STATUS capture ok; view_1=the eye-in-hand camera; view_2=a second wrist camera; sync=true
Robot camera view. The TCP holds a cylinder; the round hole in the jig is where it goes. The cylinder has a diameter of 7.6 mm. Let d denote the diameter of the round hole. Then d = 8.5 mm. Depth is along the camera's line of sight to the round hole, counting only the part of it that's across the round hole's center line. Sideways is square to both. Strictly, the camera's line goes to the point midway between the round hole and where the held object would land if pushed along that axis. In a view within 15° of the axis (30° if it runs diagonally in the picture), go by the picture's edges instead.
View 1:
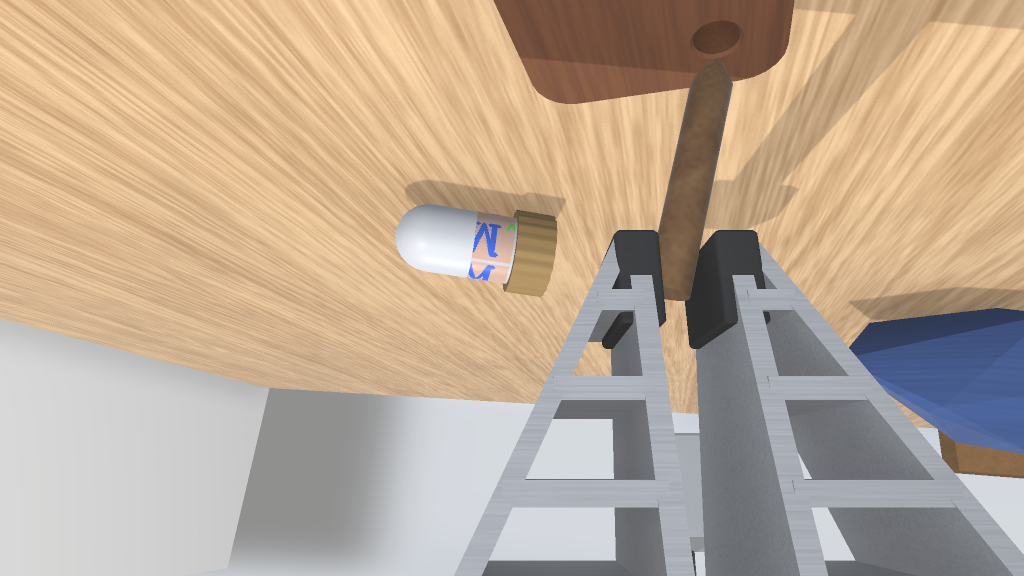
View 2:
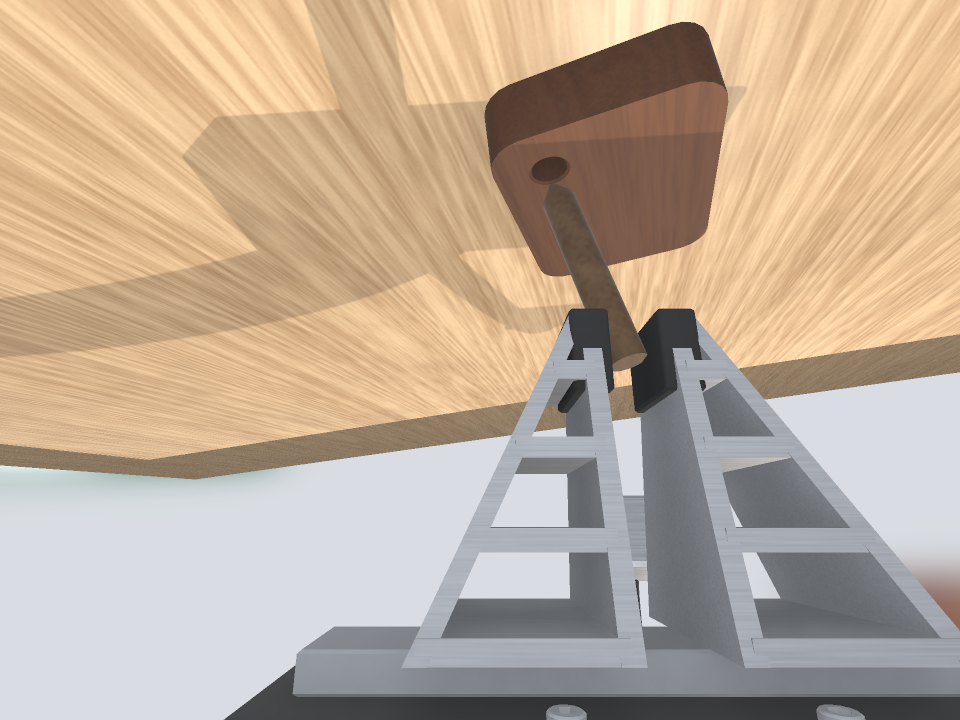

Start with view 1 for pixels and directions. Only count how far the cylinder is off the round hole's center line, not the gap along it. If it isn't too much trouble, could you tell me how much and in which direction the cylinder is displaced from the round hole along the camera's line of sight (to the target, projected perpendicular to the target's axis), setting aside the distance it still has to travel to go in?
0.6 mm away from the camera
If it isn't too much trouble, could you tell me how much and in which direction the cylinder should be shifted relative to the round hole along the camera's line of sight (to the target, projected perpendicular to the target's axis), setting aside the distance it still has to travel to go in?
0.6 mm toward the camera
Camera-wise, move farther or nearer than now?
Nearer
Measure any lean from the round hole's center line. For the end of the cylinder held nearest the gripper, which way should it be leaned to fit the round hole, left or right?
right
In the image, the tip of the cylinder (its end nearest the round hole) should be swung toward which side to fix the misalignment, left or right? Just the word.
left
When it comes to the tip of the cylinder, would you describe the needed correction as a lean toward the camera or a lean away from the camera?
Away
